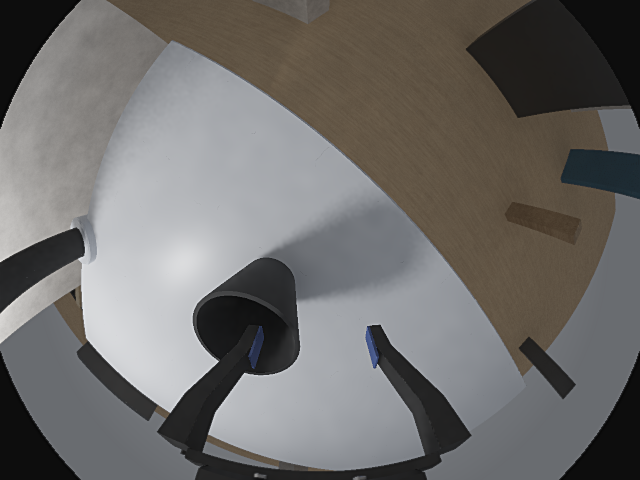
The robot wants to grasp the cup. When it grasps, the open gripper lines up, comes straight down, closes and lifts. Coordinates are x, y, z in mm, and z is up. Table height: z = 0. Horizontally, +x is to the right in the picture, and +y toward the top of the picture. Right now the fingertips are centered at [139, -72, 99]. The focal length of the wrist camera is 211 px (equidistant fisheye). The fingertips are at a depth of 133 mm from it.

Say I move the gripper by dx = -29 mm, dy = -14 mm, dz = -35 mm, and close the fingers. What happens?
It's held firmly, and lifts cleanly.

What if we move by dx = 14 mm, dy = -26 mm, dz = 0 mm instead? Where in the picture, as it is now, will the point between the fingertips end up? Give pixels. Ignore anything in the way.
[333, 358]

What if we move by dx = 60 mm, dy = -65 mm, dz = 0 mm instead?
[383, 382]

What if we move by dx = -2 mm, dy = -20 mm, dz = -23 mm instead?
[312, 333]

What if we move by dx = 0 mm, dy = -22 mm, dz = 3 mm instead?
[314, 357]
